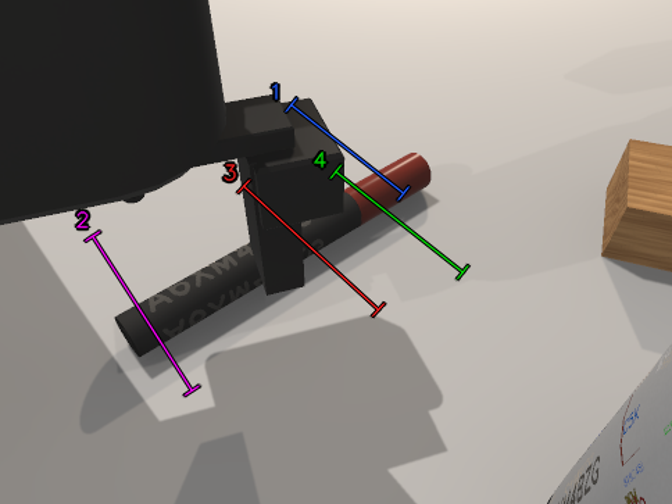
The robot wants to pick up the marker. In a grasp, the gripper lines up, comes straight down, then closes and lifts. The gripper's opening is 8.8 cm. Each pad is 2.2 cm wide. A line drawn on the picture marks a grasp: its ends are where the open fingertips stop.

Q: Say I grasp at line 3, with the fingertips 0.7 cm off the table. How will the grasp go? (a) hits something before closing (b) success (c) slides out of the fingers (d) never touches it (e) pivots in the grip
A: b
